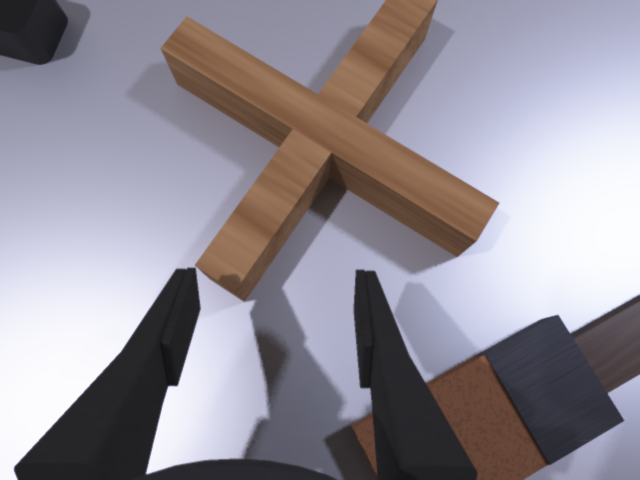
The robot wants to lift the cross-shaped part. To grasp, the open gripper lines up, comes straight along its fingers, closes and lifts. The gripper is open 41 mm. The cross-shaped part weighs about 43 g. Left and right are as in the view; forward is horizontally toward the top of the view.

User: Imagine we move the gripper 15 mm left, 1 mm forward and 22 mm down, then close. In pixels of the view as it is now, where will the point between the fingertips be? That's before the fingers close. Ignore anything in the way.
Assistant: [232, 296]

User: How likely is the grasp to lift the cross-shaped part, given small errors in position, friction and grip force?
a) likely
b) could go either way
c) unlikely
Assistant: c

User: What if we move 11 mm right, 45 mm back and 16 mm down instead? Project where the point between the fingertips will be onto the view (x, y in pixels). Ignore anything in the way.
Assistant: [318, 460]

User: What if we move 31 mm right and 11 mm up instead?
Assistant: [402, 282]

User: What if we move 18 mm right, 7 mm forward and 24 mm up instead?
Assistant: [351, 243]
